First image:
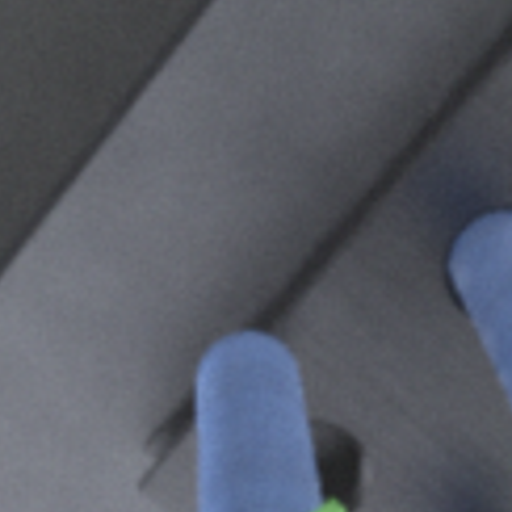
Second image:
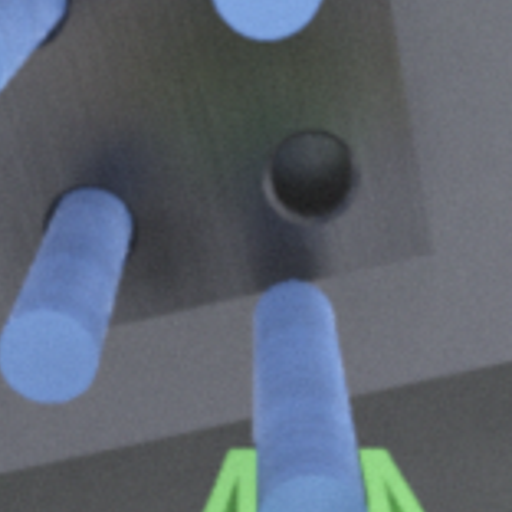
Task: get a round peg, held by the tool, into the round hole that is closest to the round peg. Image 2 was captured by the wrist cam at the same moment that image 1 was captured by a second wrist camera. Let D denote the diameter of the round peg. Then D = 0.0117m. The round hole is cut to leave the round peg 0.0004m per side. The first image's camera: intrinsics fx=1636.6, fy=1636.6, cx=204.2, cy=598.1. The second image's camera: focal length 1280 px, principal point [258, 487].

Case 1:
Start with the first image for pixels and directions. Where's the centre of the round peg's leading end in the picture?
[248, 380]

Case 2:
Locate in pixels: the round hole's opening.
[313, 474]

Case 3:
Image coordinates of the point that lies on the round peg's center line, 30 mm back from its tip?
[257, 480]

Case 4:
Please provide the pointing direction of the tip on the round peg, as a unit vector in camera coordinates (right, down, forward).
[-0.01, -0.45, 0.89]

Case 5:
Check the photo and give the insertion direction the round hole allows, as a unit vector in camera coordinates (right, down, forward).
[0.01, -0.44, 0.90]

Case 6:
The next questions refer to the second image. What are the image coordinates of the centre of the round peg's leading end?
[293, 319]

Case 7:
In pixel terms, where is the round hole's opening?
[311, 178]

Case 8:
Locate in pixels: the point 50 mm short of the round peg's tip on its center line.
[306, 466]

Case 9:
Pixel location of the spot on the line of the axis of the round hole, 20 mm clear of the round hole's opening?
[319, 216]

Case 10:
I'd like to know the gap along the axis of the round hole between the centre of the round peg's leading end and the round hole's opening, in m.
0.011 m

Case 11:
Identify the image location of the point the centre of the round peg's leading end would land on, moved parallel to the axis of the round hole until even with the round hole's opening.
[290, 293]

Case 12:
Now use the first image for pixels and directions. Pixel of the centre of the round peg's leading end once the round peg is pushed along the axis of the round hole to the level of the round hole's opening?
[247, 351]

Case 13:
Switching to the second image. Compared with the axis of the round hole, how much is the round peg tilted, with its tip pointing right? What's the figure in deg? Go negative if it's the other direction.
0

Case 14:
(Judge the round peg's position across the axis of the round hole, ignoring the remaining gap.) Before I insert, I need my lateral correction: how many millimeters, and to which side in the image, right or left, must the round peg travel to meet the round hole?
6 mm, right

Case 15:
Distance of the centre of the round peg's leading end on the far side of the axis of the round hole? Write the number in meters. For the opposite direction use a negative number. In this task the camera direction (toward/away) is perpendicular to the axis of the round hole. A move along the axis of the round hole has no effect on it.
0.017

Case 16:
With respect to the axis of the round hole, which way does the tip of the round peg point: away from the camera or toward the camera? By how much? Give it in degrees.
Away, 1 degree

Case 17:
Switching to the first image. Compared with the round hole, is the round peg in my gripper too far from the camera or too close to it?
It's too close to the camera.

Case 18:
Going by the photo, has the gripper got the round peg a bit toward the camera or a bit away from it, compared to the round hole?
A bit toward the camera, 17 mm.
